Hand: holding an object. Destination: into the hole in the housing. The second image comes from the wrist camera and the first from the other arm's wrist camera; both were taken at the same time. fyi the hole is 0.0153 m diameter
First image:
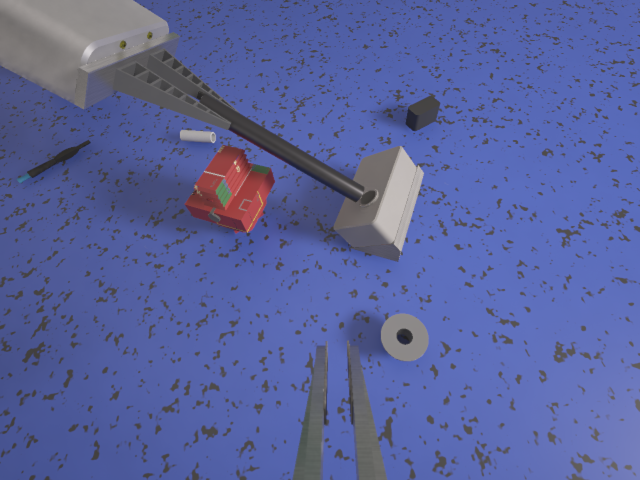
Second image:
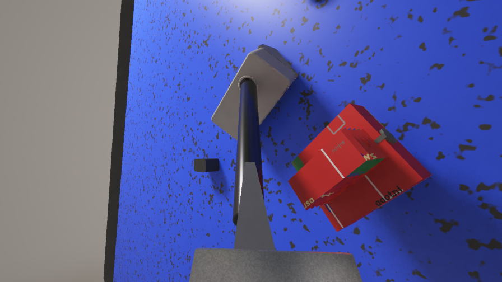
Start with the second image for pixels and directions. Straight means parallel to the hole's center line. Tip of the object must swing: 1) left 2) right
2
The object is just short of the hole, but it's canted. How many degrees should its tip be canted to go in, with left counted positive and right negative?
-20°
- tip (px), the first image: [359, 194]
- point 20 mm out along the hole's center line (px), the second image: [239, 91]
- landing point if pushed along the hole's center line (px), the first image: [364, 199]
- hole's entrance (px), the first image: [367, 197]
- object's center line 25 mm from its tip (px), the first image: [333, 179]
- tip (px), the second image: [248, 88]
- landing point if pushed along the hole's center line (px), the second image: [251, 86]
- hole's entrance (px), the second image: [247, 85]
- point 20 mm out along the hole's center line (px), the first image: [354, 181]
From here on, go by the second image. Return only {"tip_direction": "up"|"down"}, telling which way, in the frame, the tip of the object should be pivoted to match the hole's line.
{"tip_direction": "down"}
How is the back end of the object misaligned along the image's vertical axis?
Tilted down
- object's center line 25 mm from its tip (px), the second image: [248, 101]
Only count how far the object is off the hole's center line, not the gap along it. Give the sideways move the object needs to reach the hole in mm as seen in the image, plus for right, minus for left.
-3.7 mm
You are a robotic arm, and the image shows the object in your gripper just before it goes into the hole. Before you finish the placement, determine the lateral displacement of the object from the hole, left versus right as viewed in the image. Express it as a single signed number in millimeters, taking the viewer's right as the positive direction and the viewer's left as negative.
+3.7 mm
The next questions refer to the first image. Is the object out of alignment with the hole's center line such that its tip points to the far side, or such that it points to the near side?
near side
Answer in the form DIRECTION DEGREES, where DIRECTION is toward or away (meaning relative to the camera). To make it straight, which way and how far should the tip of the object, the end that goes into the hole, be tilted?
away 13
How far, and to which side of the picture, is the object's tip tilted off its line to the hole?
17° to the right
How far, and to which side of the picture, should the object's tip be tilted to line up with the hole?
17° to the left
